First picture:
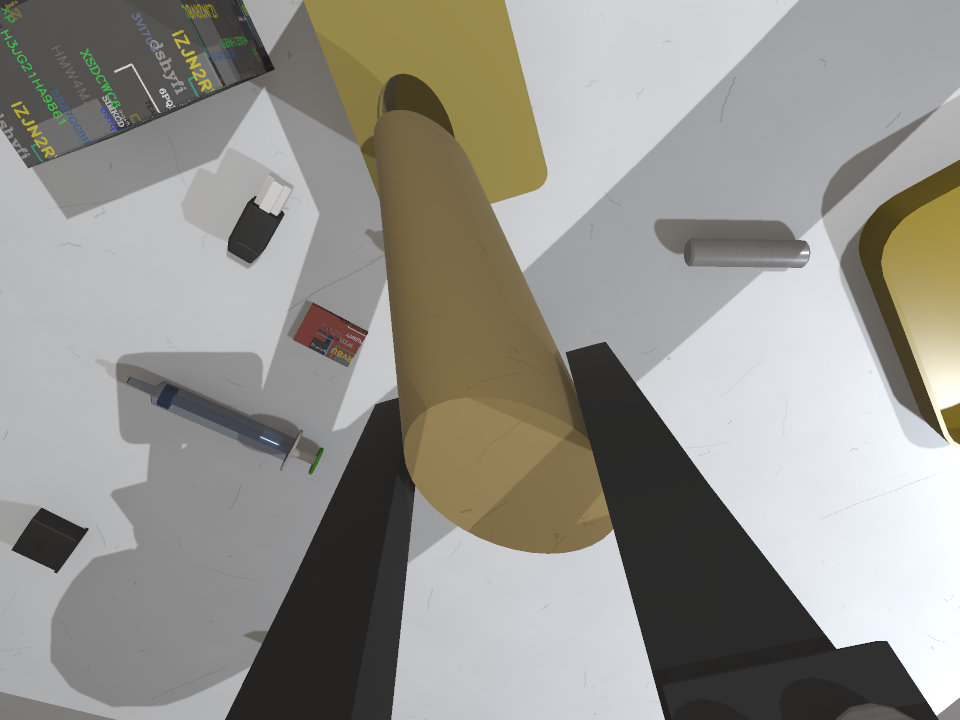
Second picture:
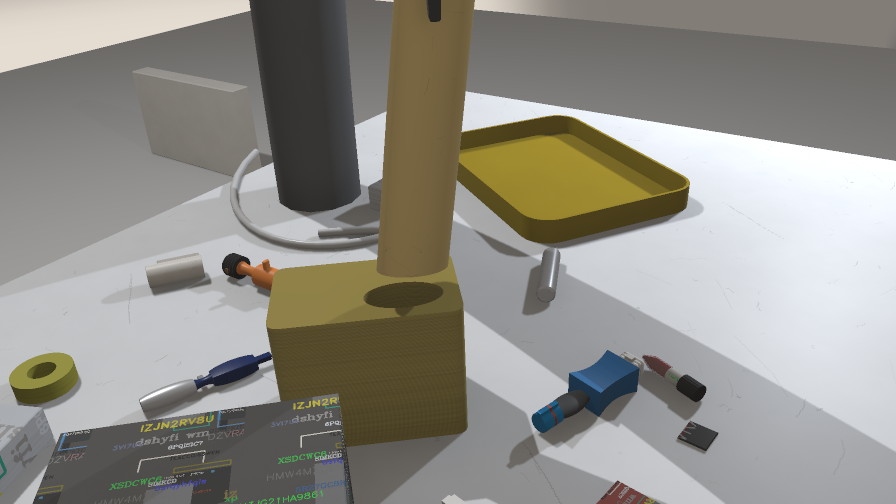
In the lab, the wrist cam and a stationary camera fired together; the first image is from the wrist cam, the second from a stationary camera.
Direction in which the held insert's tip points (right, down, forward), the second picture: [-0.09, 0.93, 0.37]
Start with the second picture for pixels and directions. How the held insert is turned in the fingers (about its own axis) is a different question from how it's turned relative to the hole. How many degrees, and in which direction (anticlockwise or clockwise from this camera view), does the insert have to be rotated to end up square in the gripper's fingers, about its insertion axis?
26°, clockwise
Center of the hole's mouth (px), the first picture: [417, 137]
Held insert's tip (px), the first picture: [426, 162]
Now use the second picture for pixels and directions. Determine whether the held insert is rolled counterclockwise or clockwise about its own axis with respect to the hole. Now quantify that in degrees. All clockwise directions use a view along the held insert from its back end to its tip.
Counterclockwise, 27°
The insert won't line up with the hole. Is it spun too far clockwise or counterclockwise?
It's spun 27° too far counterclockwise.
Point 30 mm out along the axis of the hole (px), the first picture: [410, 155]
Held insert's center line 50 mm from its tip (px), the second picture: [420, 171]
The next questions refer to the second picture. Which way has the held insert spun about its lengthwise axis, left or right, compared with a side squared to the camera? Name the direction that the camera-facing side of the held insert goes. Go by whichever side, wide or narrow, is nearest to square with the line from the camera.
Right
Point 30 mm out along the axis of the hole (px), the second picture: [399, 242]
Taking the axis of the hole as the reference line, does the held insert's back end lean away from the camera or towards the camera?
Away
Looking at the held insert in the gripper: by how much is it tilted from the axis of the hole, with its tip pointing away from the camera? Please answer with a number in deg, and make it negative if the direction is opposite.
-7
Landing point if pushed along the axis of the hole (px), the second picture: [414, 291]
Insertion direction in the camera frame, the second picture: [0.04, 0.88, 0.48]
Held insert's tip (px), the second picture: [413, 266]
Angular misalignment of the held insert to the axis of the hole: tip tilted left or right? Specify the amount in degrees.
Left, 8°
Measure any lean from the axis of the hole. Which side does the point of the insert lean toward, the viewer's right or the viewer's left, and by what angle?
The viewer's left, 8°
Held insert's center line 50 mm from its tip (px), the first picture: [444, 222]
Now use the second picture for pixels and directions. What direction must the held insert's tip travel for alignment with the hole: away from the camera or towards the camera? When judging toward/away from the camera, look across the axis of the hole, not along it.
Towards
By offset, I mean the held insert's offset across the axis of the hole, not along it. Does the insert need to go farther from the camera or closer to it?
Closer to the camera, by 2.3 mm.
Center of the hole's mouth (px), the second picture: [403, 294]
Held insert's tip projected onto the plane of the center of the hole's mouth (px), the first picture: [429, 153]
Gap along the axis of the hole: 0.0145 m
